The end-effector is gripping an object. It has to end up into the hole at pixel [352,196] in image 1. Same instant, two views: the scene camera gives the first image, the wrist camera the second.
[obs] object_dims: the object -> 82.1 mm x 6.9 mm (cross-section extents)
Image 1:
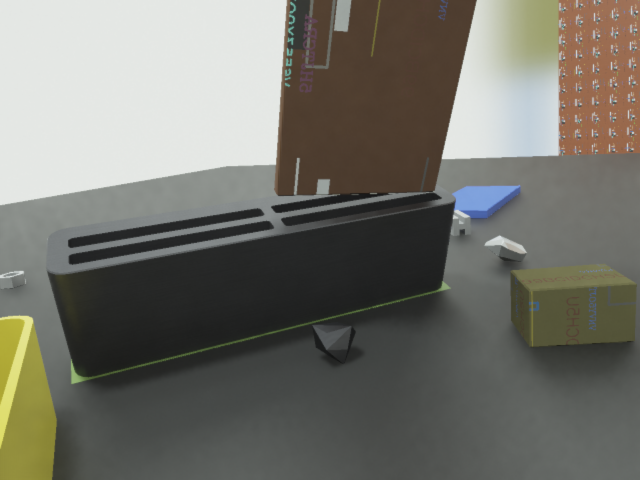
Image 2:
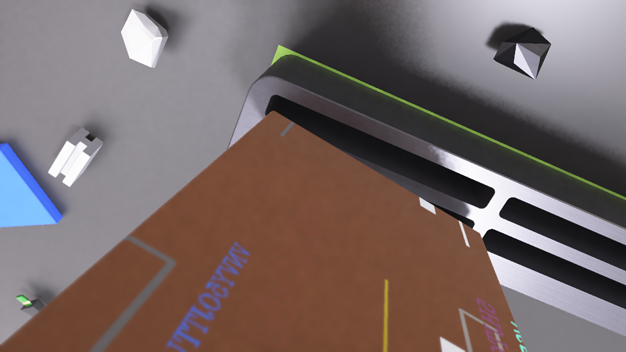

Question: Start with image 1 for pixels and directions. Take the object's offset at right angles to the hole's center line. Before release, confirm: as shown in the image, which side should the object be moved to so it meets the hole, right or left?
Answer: Left
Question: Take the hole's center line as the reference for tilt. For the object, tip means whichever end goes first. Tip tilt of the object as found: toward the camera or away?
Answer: As found, the tip is tilted 1.7° toward the camera.
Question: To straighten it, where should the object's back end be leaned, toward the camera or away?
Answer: It should be leaned toward the camera.
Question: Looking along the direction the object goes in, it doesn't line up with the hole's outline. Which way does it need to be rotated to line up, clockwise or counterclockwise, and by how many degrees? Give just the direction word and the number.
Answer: counterclockwise 6.5
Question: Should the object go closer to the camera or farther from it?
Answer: Farther
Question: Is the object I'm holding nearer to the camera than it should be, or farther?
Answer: It's nearer than it should be.
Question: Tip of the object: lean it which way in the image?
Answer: Right
